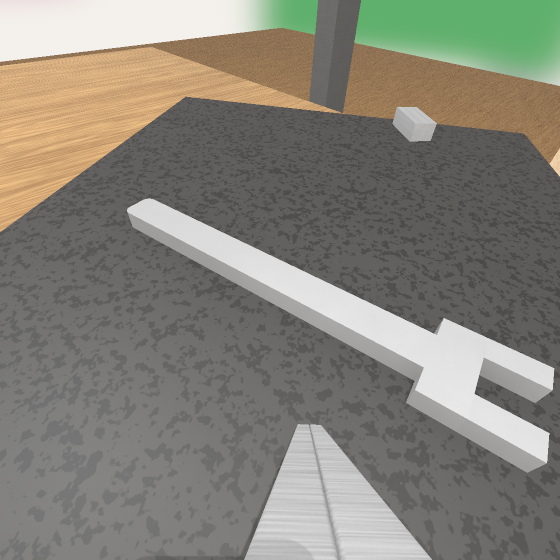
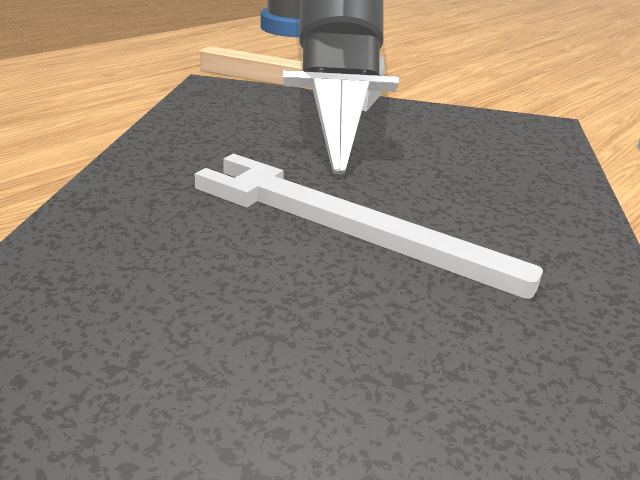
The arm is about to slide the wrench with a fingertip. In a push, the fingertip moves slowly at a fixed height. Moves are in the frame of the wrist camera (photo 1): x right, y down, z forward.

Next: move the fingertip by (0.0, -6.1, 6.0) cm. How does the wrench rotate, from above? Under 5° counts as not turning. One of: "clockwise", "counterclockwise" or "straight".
straight
